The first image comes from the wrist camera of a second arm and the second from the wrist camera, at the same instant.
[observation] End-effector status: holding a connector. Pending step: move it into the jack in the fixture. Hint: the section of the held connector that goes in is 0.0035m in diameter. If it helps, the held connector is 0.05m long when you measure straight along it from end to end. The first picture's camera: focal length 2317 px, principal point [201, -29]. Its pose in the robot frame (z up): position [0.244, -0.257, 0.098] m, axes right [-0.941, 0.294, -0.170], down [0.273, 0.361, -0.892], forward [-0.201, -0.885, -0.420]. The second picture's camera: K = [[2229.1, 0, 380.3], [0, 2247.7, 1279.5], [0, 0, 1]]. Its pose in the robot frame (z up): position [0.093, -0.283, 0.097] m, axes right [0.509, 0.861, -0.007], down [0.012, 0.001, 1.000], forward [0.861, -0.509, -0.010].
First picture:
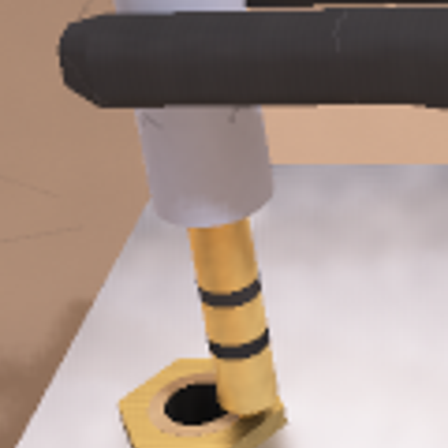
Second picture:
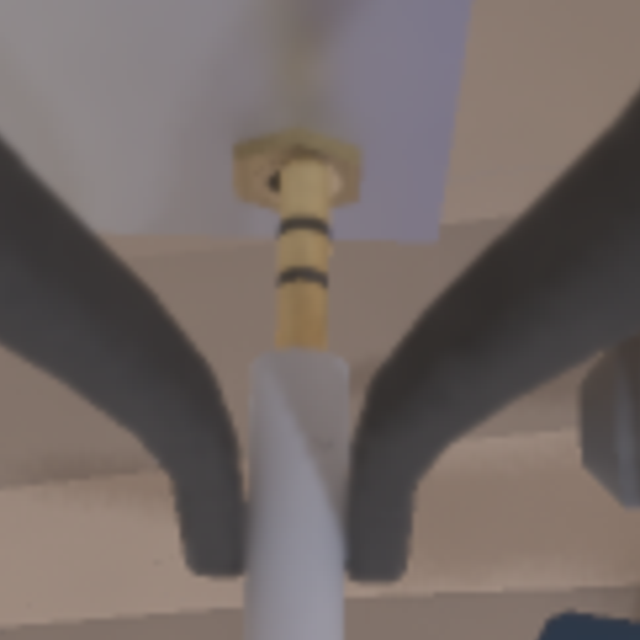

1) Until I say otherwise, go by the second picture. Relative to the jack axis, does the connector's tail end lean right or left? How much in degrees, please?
1 deg left
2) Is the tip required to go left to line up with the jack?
yes
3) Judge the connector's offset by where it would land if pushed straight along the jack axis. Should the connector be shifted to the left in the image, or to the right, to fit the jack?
It should be shifted to the left.
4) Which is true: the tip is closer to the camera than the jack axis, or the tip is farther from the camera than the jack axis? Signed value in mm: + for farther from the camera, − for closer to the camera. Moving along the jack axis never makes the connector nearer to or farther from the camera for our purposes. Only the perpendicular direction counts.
-3
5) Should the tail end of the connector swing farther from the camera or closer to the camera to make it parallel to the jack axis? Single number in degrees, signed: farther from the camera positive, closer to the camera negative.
1
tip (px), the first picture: [249, 403]
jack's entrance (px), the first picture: [199, 404]
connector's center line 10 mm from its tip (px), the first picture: [224, 256]
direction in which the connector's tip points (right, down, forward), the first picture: [0.15, 0.90, 0.41]
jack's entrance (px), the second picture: [297, 182]
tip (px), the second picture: [306, 167]
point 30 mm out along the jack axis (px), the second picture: [293, 609]
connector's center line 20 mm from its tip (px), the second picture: [298, 456]
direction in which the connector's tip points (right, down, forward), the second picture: [0.03, -1.00, 0.02]
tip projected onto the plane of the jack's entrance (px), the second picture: [306, 158]
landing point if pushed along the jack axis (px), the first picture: [251, 412]
